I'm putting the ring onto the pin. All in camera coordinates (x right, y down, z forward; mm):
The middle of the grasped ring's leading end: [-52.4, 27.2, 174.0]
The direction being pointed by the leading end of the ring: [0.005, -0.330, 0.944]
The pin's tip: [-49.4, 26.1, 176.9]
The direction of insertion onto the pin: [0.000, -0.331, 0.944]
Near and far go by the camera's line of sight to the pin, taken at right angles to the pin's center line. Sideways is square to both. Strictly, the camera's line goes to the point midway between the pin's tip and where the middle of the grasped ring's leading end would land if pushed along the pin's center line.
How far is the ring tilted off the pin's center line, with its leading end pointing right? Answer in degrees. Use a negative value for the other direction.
0

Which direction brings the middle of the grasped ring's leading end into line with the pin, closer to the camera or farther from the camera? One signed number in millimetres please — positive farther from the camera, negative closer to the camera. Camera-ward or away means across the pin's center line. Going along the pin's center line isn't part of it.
-1.6

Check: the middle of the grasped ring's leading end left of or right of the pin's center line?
Left
